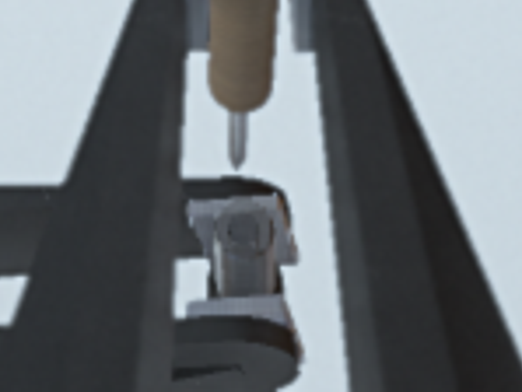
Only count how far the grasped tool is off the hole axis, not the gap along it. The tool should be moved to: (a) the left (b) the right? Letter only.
b

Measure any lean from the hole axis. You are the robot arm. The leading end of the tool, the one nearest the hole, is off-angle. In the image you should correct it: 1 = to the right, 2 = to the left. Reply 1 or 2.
1

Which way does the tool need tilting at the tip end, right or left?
Right

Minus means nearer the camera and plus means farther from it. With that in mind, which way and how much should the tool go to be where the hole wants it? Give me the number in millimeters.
-5.9 mm

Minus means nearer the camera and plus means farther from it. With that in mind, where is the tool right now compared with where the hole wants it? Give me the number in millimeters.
+5.9 mm

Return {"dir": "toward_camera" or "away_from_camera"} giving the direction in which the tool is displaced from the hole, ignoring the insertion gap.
{"dir": "away_from_camera"}
